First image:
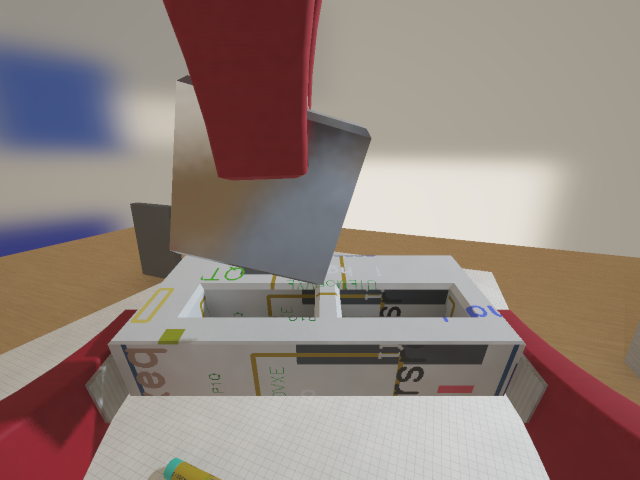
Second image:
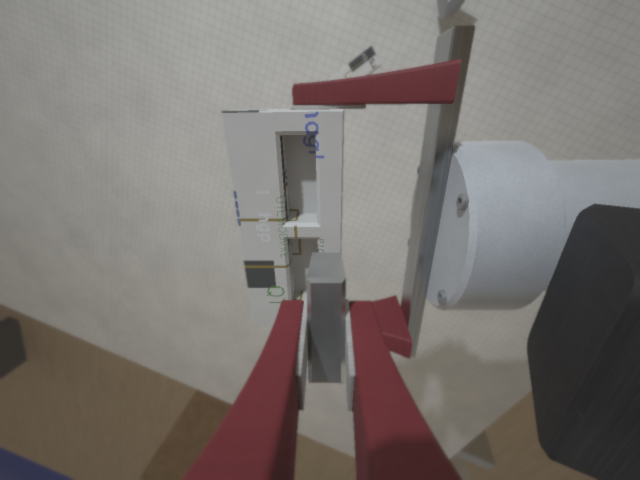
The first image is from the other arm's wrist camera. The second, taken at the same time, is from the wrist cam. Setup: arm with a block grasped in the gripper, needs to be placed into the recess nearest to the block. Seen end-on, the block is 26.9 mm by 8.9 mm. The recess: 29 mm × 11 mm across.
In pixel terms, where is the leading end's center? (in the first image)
(253, 259)

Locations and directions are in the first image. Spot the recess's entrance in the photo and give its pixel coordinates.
(254, 298)

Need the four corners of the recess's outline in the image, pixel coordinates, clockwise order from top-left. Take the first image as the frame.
(203, 285), (315, 285), (314, 313), (185, 313)

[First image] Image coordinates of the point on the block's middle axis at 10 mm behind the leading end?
(262, 211)

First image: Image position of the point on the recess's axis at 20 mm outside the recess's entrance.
(245, 221)

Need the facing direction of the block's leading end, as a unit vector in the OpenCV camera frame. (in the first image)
[-0.26, 0.86, 0.44]

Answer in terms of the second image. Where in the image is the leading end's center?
(326, 292)

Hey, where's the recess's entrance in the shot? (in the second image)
(303, 274)

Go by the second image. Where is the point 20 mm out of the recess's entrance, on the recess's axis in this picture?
(298, 308)

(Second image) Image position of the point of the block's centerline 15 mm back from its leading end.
(326, 311)

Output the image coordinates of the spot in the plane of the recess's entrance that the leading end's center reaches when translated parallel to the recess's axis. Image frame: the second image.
(327, 267)

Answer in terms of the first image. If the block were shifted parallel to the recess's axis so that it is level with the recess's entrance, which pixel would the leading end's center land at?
(260, 324)

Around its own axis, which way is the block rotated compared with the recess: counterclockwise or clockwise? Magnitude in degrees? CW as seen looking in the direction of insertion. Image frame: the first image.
0°

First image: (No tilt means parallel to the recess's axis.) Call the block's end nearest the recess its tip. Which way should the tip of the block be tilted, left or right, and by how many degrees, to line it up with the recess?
Right, 15 degrees

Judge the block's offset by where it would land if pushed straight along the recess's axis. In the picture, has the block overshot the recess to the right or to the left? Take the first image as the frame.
It has overshot to the right.

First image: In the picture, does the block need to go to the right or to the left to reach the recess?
It needs to go to the left.

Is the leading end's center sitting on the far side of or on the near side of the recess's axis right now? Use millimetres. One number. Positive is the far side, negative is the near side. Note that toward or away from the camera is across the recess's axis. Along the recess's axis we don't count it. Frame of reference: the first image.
-9.4

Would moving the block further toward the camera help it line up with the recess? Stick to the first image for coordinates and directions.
No

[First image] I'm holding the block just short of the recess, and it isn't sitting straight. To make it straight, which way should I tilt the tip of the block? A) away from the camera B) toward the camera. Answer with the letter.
B

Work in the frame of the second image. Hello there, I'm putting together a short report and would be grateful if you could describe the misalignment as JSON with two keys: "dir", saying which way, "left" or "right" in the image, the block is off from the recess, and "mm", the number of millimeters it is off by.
{"dir": "right", "mm": 8.5}

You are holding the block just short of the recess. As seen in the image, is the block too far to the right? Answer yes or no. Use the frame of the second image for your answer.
Yes

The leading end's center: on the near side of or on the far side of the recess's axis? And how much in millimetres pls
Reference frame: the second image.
3.9 mm to the near side

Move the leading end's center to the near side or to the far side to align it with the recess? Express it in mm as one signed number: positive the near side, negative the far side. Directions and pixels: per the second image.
-3.9
